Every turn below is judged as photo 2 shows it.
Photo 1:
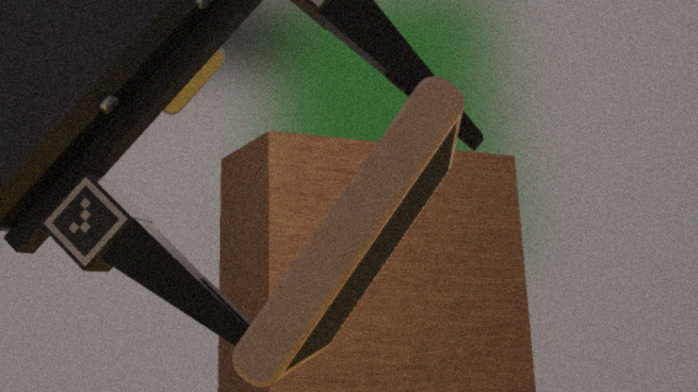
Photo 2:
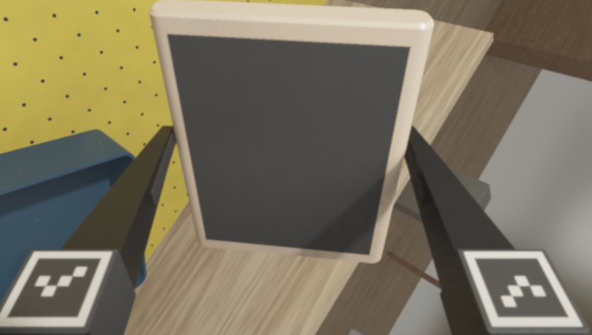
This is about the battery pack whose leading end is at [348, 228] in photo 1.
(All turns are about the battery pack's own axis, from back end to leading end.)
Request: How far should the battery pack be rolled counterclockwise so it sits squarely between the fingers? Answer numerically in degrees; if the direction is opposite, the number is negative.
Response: 7
